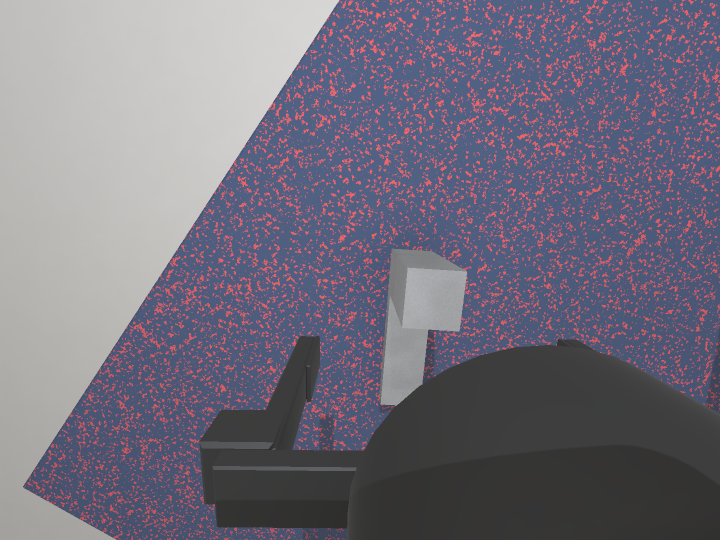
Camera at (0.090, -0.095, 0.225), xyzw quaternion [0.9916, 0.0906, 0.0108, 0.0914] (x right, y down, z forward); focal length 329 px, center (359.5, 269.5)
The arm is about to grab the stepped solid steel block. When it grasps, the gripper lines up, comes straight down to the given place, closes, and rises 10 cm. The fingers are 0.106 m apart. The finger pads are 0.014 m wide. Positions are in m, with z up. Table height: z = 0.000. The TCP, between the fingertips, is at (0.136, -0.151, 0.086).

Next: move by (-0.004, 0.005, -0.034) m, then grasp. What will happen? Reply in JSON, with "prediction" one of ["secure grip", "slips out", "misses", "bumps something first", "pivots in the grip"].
{"prediction": "secure grip"}

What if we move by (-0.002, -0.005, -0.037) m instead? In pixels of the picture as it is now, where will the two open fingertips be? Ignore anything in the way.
(322, 329) and (511, 332)

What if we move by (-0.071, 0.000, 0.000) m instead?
(161, 323) and (401, 326)
